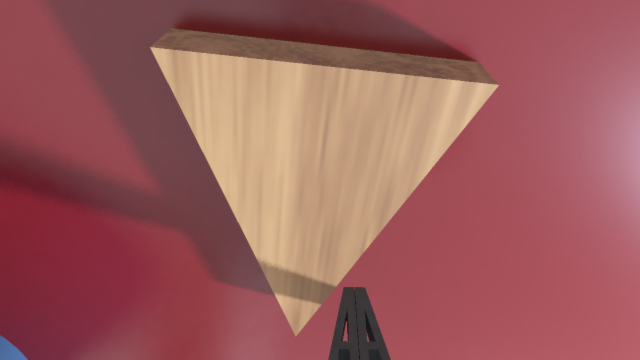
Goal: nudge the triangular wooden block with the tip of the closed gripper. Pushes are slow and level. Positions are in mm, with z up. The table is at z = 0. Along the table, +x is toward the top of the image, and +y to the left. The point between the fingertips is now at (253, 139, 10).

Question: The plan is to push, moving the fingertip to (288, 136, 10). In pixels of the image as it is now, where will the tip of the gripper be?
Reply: (371, 205)

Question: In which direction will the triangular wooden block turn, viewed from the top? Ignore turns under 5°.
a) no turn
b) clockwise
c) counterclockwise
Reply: a
